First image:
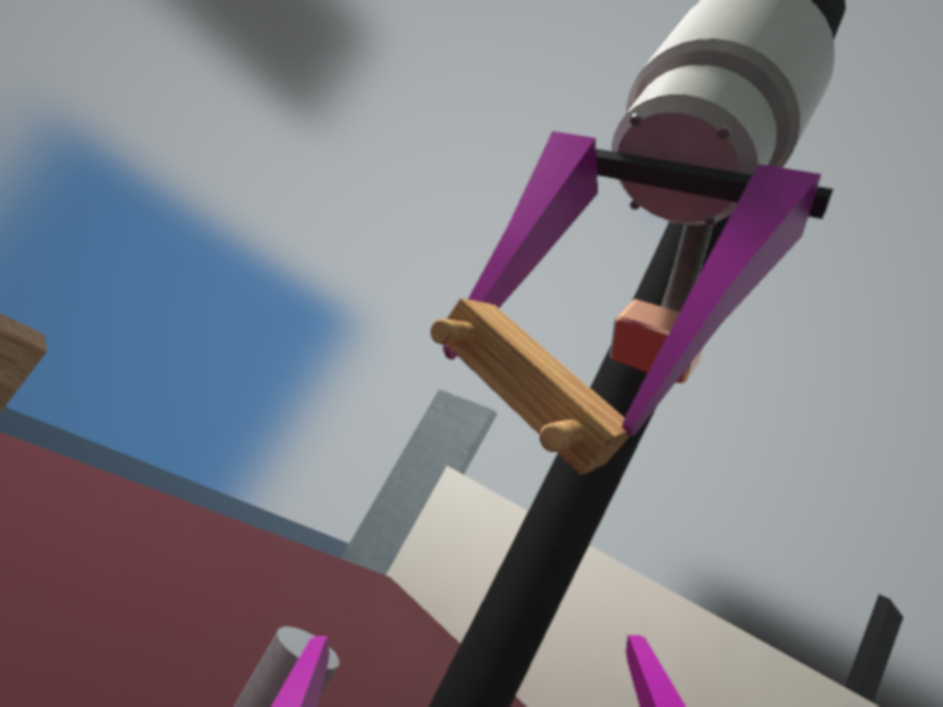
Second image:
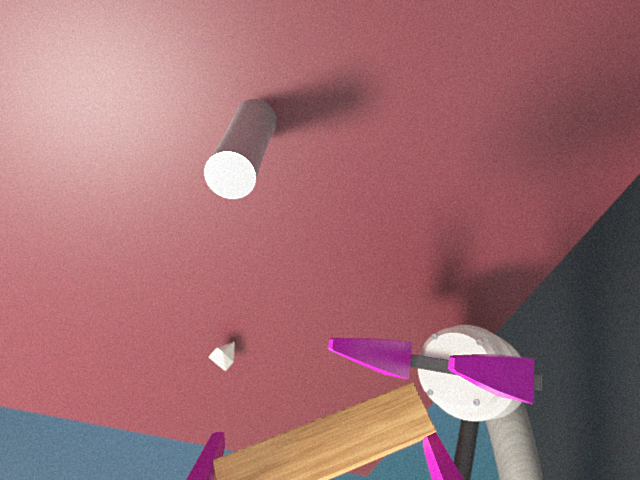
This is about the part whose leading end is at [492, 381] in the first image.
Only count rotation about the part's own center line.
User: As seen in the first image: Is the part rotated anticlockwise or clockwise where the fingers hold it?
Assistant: Clockwise
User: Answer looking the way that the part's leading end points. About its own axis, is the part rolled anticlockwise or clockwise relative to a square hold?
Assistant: Anticlockwise
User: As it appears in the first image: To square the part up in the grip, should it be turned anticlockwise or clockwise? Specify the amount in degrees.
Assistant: Anticlockwise, 20°
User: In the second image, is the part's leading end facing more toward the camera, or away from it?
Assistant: Away
